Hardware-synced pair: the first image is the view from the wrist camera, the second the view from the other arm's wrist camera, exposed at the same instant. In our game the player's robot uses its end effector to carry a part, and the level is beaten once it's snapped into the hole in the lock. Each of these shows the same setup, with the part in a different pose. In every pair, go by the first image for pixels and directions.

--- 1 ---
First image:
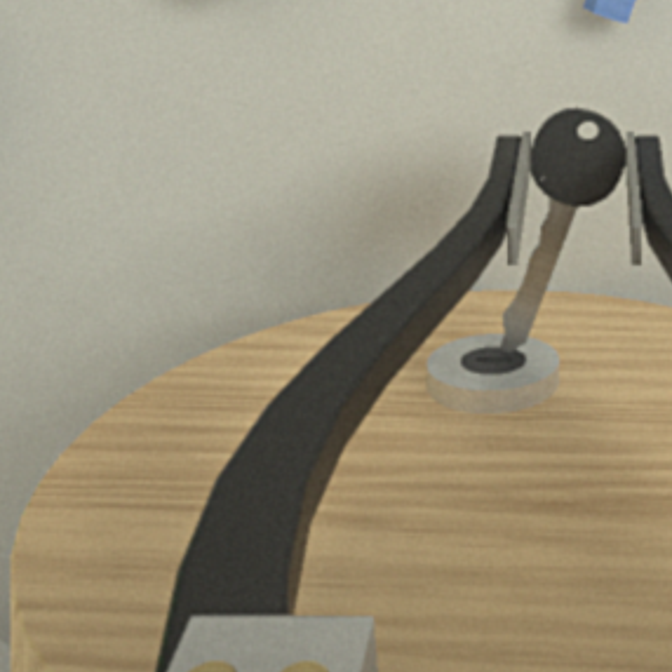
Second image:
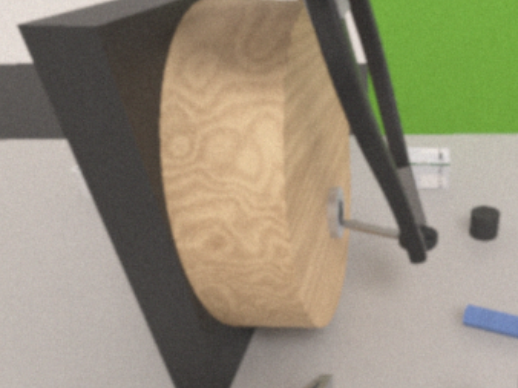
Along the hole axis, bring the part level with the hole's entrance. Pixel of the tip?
(504, 351)
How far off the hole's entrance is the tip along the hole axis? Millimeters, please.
0.5 mm

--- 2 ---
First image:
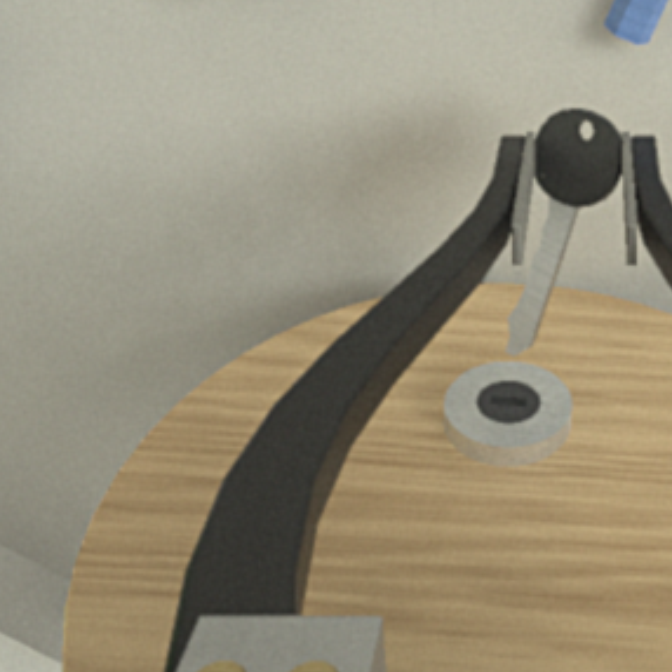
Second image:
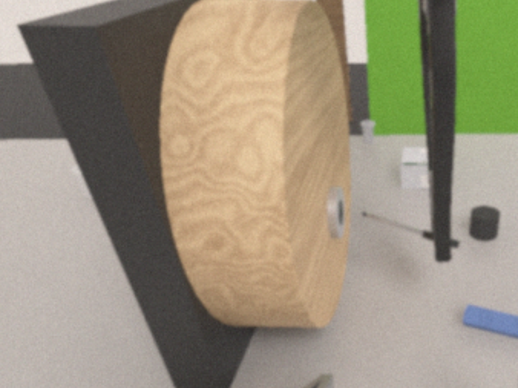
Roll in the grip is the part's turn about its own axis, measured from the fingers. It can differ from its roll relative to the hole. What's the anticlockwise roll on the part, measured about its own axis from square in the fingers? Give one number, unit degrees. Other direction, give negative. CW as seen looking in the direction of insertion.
-24.8
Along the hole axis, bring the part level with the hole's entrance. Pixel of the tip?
(508, 401)
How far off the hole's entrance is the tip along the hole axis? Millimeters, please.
10.8 mm

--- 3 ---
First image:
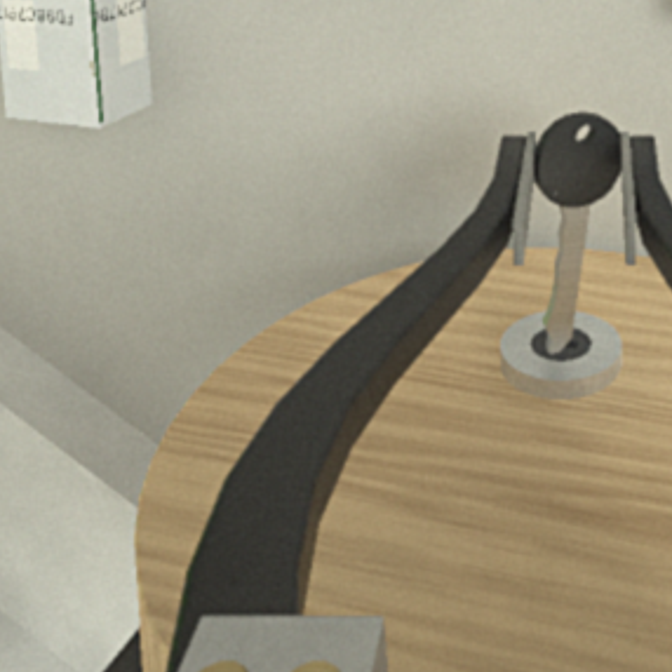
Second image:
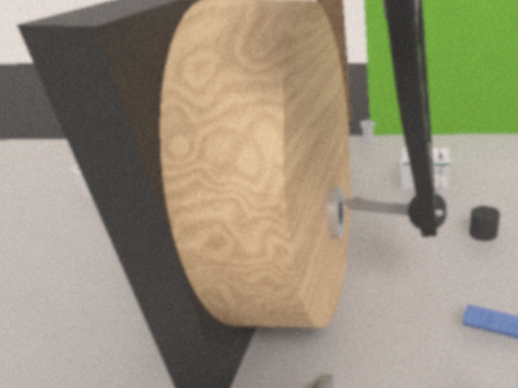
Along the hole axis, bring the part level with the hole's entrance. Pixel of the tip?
(552, 360)
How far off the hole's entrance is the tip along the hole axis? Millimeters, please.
2.3 mm

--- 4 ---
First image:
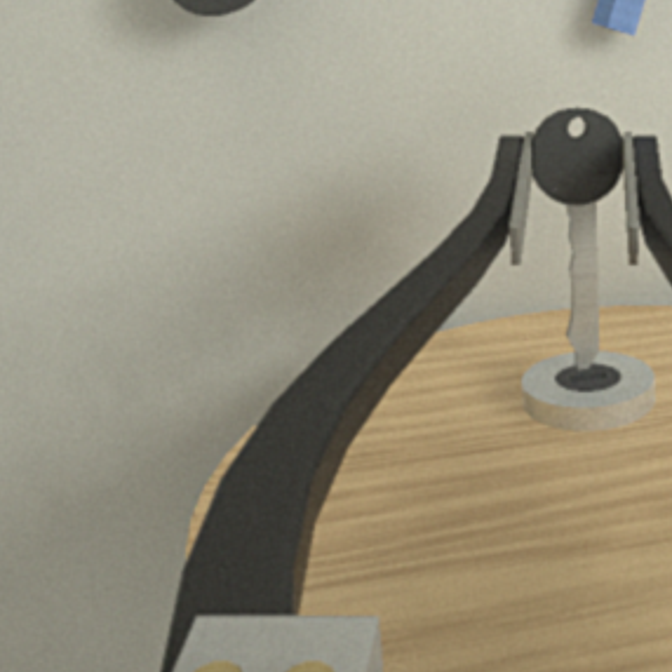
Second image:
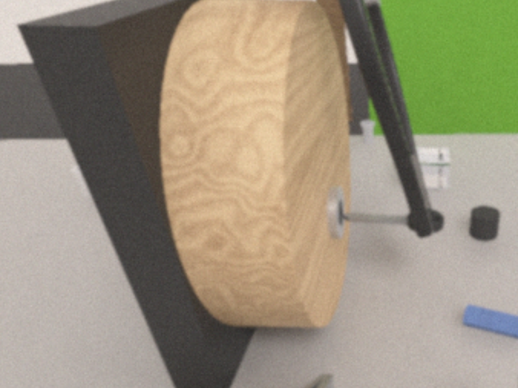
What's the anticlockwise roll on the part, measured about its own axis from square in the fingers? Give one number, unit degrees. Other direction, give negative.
16.6
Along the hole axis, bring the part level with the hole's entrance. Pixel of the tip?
(581, 373)
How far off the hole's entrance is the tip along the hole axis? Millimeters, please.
1.1 mm
